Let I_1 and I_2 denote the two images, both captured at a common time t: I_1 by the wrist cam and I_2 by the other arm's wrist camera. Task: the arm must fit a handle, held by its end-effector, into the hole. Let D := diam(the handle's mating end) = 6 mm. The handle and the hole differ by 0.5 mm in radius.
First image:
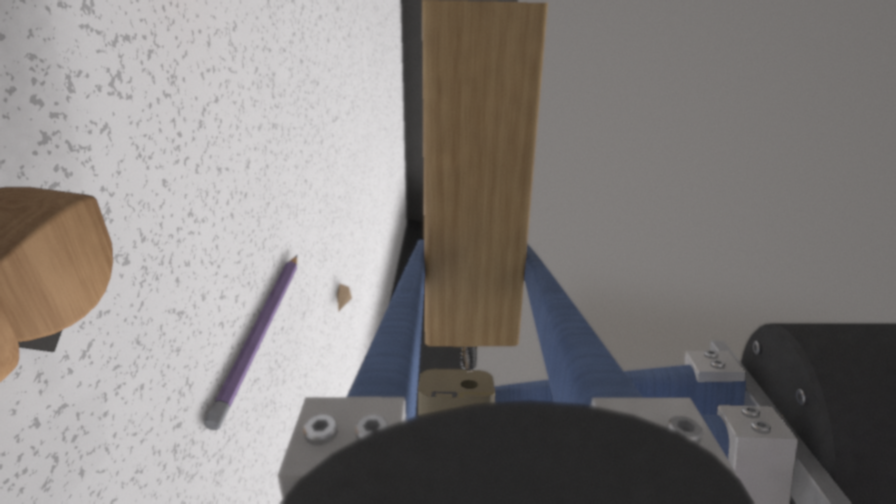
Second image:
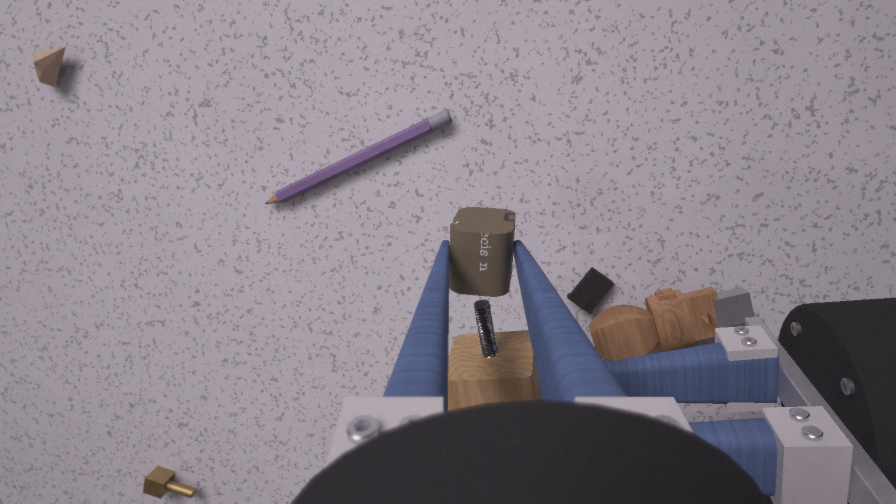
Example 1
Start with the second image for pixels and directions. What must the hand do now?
Swing the handle's tail end 11° left, pivoting on its tip. Shift the handle 0.5 mm right. Then push it straight in.

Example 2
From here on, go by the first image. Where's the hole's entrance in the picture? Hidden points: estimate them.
[469, 384]

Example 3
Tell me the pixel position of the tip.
[468, 365]

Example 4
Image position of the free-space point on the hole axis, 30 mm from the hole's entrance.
[471, 311]

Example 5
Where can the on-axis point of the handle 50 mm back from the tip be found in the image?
[473, 247]

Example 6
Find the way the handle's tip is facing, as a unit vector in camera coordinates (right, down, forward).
[-0.02, 0.90, 0.44]

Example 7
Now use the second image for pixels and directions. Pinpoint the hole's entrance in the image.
[483, 284]

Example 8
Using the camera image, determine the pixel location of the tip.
[481, 302]

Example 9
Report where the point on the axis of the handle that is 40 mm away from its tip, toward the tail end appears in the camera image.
[497, 396]

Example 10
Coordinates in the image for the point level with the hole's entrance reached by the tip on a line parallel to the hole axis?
[482, 283]

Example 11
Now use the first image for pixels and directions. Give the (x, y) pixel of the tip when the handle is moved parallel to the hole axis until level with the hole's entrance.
[468, 383]

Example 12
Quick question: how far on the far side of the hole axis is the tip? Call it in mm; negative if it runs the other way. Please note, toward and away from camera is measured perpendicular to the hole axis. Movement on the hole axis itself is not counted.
0.5
